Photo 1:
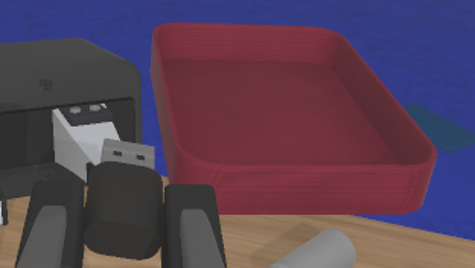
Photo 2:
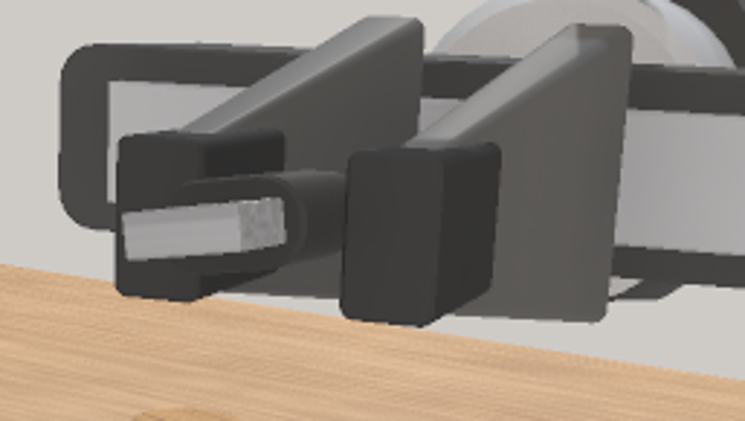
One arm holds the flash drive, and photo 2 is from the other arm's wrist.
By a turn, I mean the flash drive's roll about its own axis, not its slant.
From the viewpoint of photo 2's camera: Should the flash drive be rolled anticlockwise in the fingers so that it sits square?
No
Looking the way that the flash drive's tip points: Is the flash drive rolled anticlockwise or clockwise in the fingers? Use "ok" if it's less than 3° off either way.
Clockwise
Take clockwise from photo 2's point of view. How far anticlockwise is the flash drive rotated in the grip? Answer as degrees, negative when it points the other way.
9.1
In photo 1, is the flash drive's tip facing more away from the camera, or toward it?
Away
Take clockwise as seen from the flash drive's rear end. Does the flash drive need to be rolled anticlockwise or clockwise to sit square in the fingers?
Anticlockwise
